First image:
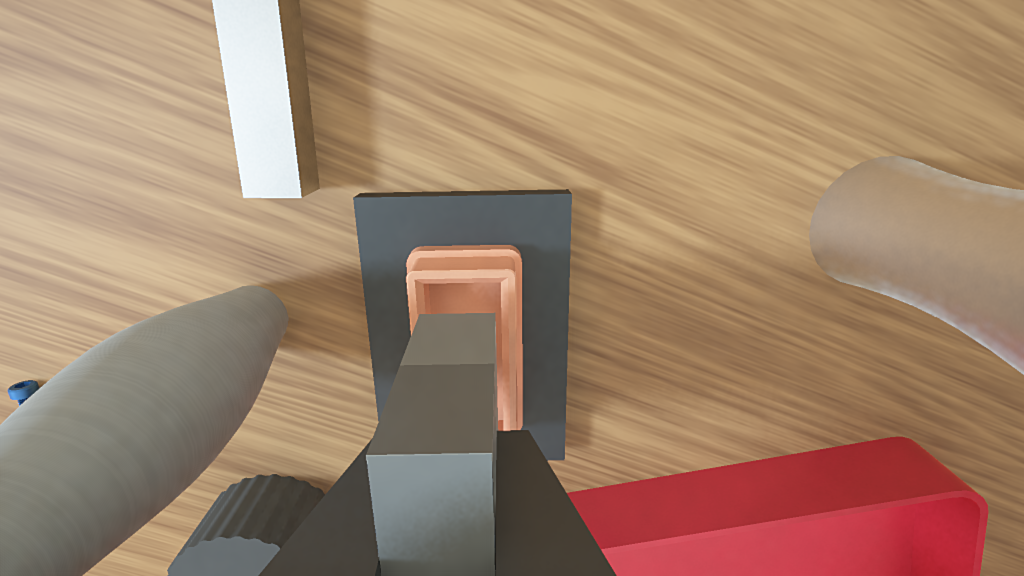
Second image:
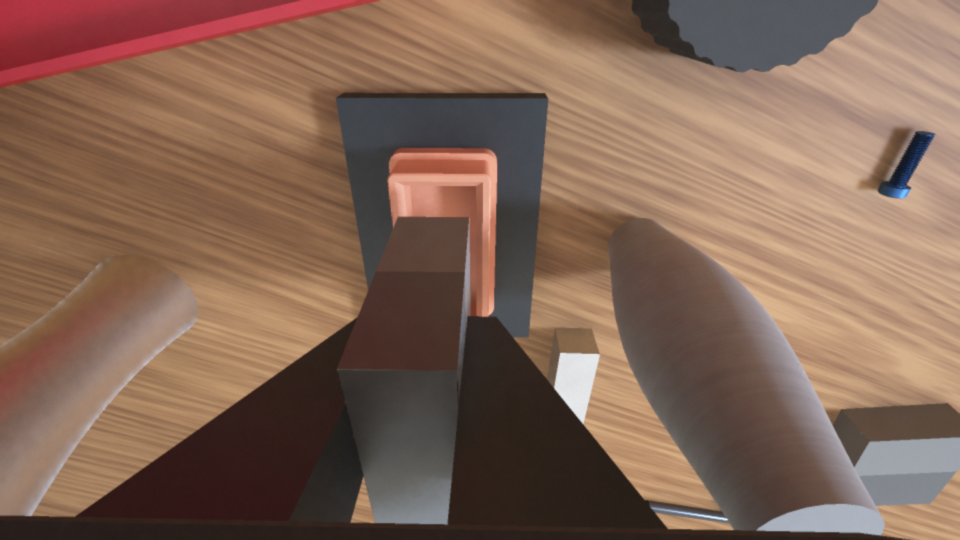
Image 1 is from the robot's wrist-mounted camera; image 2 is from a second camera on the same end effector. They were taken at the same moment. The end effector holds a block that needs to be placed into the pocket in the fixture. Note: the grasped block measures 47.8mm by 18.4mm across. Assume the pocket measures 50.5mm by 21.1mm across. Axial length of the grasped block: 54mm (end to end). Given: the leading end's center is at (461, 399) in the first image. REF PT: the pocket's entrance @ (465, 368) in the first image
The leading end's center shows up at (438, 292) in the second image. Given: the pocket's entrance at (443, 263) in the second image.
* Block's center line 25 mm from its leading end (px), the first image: (453, 462)
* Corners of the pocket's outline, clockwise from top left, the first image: (422, 286), (500, 284), (503, 442), (433, 444)
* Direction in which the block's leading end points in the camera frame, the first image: [-0.01, -0.34, 0.94]
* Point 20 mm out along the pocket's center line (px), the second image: (436, 301)
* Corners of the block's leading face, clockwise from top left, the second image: (397, 216), (469, 216), (471, 354), (413, 353)
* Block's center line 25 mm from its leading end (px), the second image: (428, 353)
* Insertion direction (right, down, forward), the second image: [0.02, -0.54, 0.84]
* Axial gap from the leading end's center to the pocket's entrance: 16.0 mm
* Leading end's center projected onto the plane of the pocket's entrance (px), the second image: (443, 263)
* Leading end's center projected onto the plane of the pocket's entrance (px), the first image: (465, 369)

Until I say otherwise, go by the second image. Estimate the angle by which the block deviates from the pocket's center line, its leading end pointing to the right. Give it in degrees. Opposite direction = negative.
0
